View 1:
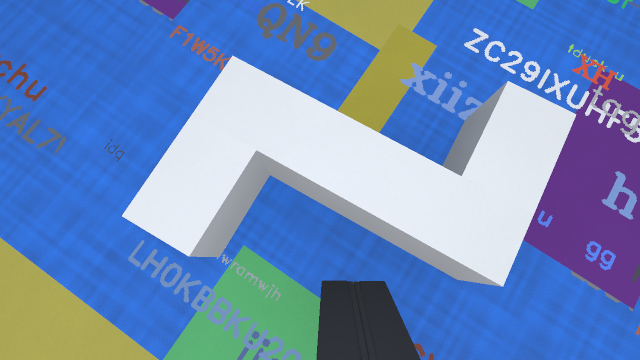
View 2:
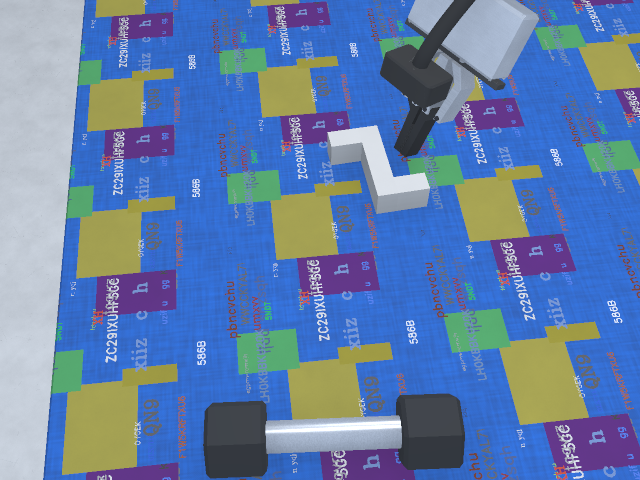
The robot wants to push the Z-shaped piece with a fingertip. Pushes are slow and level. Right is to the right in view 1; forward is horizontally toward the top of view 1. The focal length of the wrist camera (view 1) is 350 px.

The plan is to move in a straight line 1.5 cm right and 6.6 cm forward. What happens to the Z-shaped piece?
It slides, and turns counterclockwise by about 40° (seen from above).

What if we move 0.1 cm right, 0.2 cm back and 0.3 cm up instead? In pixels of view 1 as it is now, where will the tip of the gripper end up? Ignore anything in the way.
(358, 322)

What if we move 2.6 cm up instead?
(366, 335)
